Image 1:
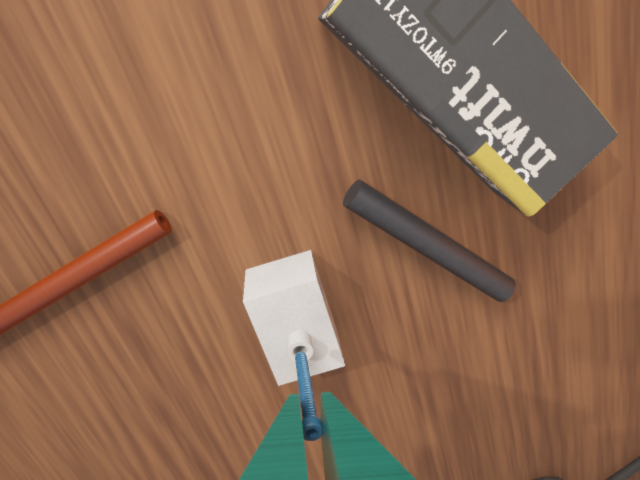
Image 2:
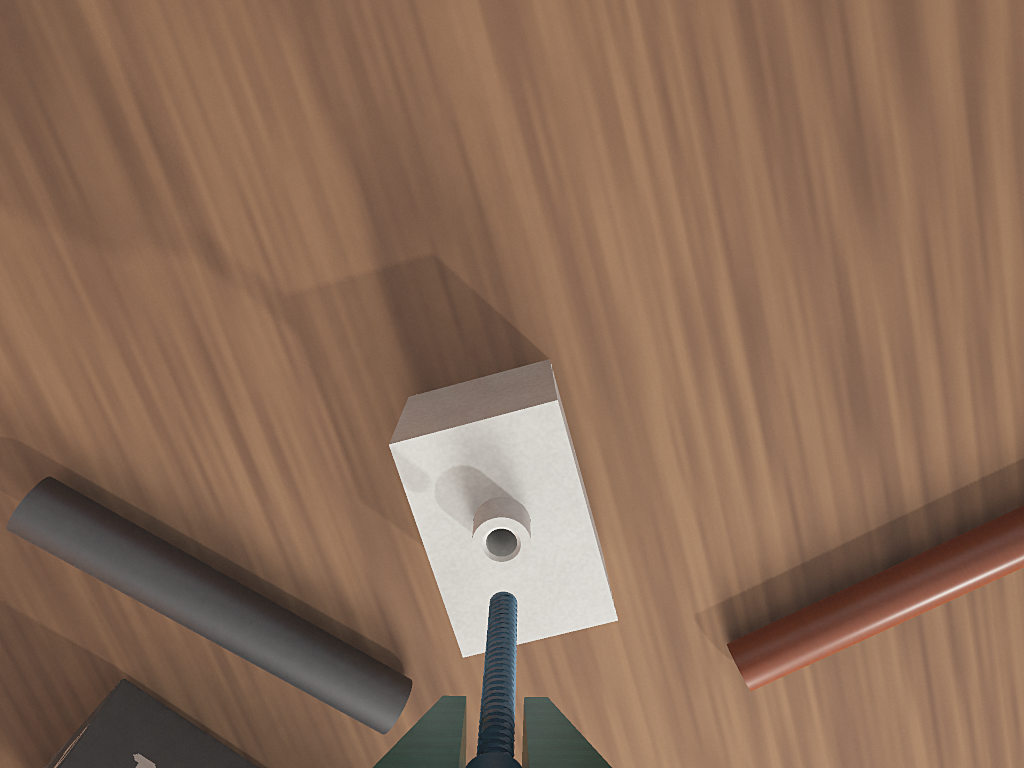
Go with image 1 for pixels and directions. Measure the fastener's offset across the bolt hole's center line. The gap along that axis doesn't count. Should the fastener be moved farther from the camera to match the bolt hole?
Yes
